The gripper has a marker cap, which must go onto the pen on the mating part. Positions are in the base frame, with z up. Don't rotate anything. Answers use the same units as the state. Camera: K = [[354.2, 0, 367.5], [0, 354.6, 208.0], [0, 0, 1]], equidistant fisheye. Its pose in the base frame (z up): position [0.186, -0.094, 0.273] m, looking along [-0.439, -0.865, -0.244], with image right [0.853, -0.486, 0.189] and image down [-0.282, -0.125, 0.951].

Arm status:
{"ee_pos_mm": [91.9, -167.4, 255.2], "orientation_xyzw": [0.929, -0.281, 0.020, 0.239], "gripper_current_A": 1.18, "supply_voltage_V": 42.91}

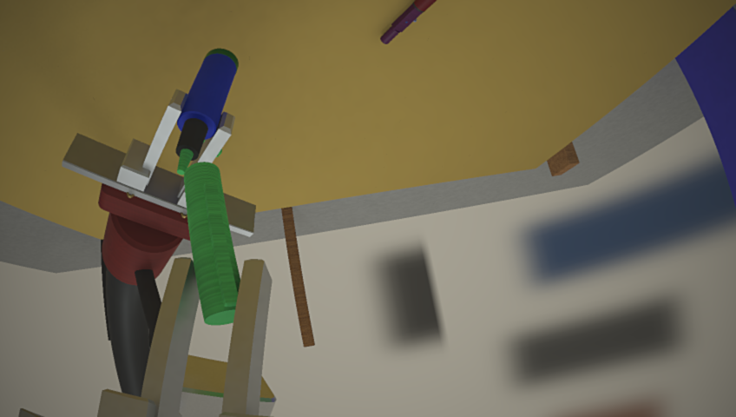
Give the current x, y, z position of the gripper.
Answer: [91.9, -167.4, 255.2]
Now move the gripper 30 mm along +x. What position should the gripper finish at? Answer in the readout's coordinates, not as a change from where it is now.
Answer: [121.9, -167.4, 255.2]
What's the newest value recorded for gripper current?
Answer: 1.18 A
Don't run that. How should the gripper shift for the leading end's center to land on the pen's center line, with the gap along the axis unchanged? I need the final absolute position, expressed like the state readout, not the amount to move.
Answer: [80.3, -163.7, 254.0]
